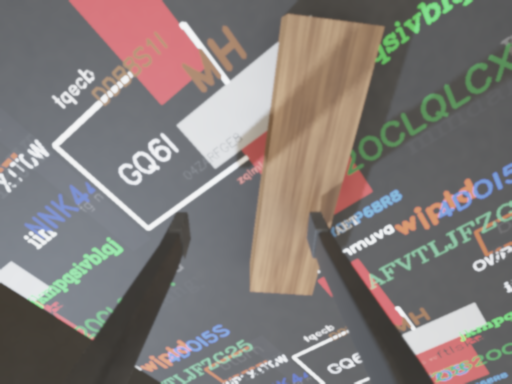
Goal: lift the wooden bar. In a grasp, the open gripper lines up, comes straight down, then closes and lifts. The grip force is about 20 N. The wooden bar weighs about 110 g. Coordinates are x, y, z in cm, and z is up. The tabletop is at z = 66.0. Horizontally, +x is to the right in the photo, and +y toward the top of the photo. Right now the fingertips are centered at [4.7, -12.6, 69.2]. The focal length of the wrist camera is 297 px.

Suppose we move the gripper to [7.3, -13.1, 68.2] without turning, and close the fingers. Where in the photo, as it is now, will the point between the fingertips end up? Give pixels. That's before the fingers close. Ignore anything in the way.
[292, 221]

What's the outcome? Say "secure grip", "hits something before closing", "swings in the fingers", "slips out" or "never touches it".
secure grip

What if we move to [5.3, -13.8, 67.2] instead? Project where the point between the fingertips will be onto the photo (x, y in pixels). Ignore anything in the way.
[259, 222]
